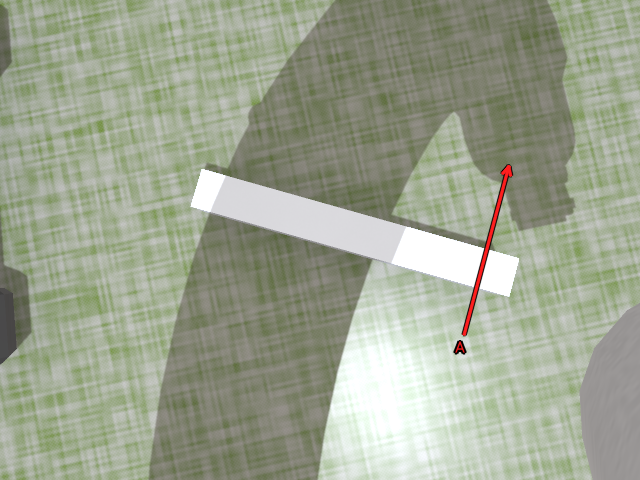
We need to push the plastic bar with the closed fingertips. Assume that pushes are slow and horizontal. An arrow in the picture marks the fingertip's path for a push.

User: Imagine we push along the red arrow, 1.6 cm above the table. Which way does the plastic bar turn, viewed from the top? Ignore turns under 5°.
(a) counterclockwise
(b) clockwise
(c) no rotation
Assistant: a

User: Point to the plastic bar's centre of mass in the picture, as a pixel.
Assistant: (352, 233)
